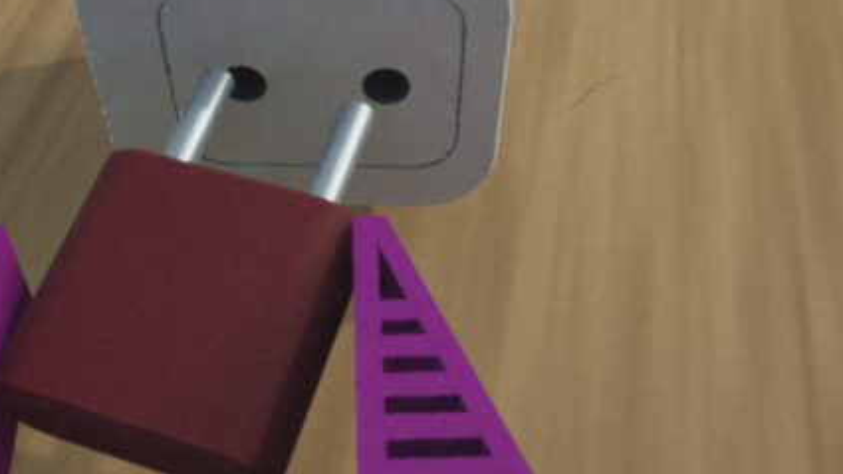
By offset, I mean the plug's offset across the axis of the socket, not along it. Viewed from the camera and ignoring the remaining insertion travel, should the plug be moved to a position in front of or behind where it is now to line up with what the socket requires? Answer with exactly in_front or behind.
behind
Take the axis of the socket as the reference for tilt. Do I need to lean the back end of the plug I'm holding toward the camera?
Yes.
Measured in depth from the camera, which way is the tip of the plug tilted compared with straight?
Toward the camera
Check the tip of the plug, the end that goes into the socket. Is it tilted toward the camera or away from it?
Toward the camera
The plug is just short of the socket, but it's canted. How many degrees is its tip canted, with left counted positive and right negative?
-14°
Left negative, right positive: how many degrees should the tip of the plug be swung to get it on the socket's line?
-14°
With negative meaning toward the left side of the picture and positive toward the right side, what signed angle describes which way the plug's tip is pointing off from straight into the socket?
+14°
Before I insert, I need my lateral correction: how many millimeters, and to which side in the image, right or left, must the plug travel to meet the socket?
3 mm, right
